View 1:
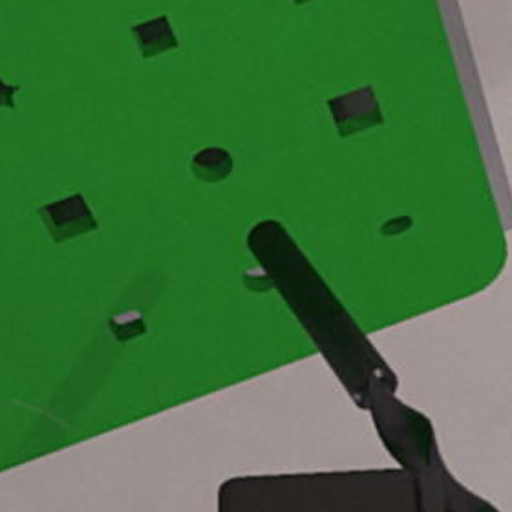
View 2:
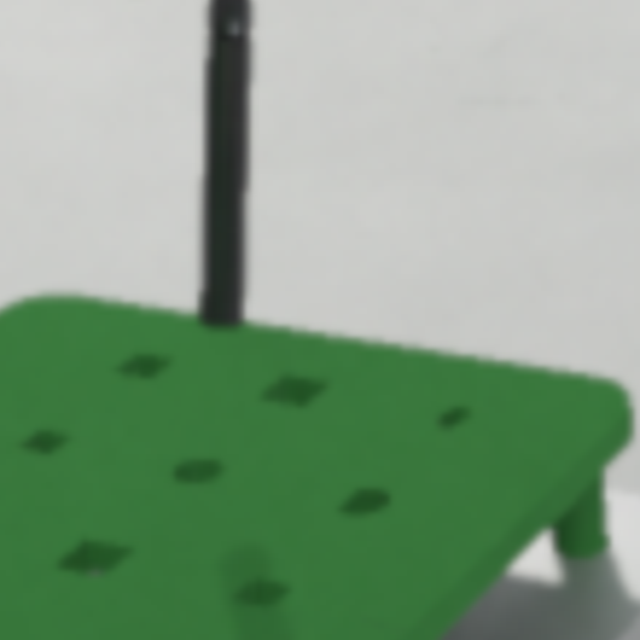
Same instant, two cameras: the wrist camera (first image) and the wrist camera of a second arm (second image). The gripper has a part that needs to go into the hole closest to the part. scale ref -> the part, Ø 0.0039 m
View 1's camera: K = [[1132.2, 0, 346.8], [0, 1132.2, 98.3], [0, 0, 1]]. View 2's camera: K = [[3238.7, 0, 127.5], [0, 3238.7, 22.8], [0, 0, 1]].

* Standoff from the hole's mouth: 12.1 mm
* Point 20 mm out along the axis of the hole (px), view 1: (233, 285)
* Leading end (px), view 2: (221, 325)
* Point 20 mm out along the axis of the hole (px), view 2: (169, 250)
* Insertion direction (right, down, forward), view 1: [-0.20, -0.48, 0.86]
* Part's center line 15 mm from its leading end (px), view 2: (226, 146)
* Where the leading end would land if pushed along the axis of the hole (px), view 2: (238, 456)
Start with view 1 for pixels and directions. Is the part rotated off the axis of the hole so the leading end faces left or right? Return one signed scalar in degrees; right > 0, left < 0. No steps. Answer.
-14
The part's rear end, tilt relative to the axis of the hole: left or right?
Right
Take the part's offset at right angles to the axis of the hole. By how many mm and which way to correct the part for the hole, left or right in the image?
3.6 mm left
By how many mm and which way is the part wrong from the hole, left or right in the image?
3.6 mm right
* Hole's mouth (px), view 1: (212, 164)
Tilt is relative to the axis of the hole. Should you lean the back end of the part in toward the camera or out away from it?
away
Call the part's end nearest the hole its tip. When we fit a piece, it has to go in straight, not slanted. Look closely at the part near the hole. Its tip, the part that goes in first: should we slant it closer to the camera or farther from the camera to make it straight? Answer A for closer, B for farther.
A
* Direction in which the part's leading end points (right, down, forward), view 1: [-0.42, -0.39, 0.82]
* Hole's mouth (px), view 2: (198, 470)
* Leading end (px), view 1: (264, 235)
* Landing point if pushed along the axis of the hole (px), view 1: (248, 167)
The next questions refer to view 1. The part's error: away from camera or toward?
Away from the camera.
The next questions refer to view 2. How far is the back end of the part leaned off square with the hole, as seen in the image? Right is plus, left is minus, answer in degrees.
9°
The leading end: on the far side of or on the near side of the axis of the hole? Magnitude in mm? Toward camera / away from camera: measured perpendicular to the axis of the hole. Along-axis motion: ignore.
Far side, 1.6 mm
